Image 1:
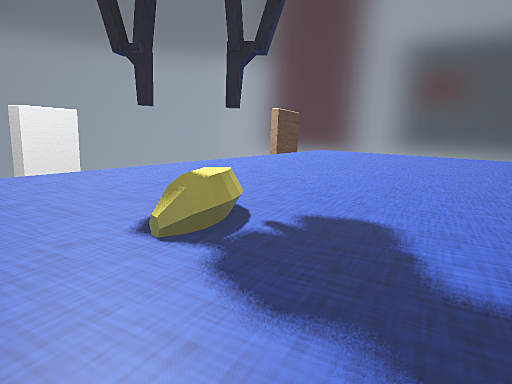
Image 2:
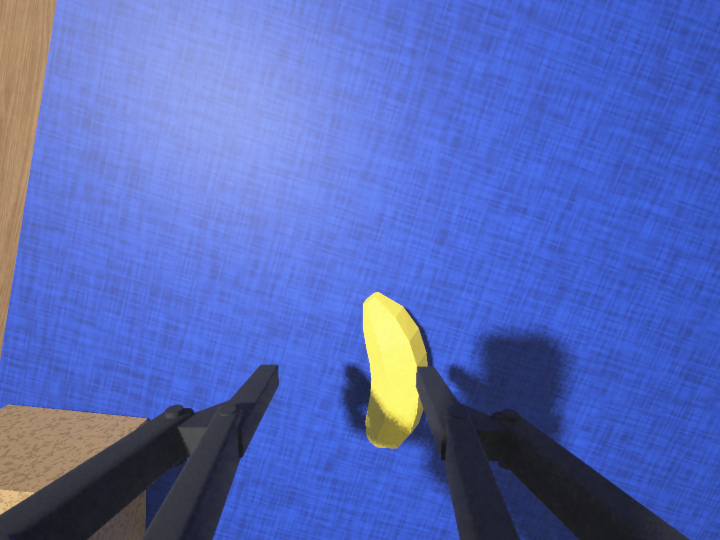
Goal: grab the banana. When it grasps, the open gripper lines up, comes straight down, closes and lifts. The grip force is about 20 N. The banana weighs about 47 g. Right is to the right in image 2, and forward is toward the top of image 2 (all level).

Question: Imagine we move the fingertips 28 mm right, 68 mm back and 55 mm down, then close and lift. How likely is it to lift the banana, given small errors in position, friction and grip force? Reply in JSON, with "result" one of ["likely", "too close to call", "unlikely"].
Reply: {"result": "too close to call"}
